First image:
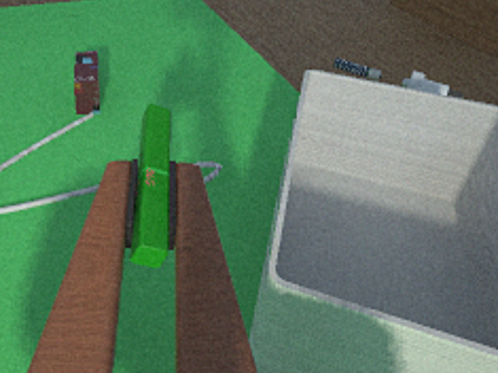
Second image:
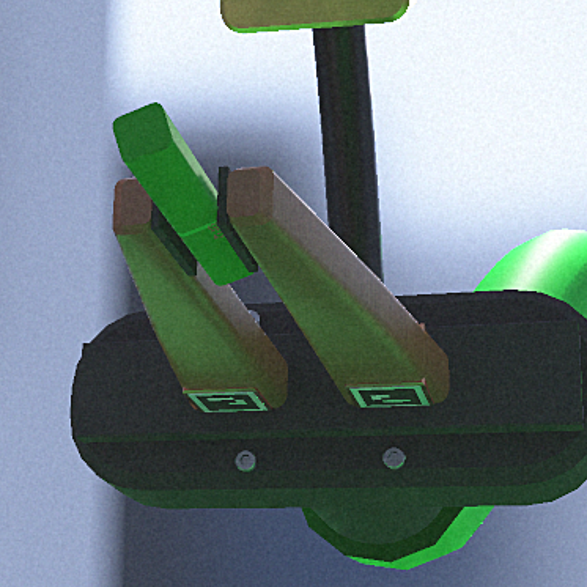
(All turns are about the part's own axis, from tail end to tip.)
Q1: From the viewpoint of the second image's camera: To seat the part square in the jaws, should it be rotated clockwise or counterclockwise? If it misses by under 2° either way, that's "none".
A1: Clockwise
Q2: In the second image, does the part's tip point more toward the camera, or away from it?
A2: Toward
